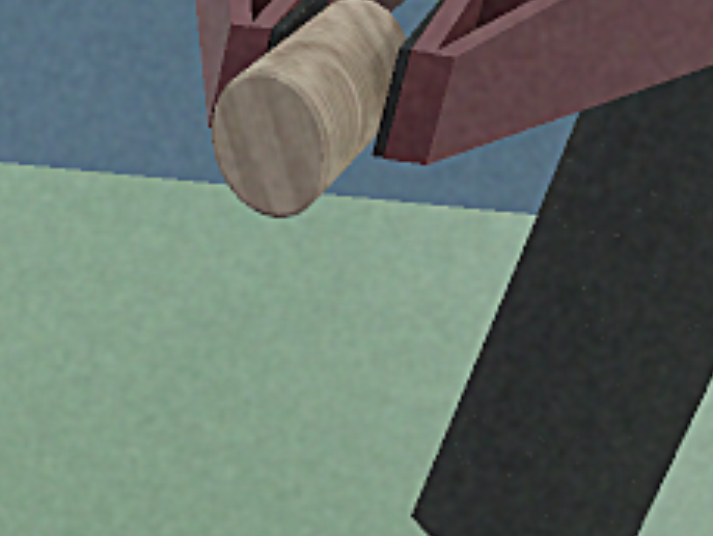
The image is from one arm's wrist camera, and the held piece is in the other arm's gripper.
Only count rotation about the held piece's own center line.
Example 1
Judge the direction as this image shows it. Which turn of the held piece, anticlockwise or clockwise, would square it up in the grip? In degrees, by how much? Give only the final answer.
27° clockwise
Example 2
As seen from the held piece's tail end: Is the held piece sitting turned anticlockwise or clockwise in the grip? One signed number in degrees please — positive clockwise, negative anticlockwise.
+27
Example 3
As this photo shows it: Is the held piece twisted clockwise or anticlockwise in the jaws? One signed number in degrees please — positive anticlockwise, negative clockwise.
+27
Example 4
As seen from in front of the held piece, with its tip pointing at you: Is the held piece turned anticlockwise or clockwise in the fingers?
anticlockwise
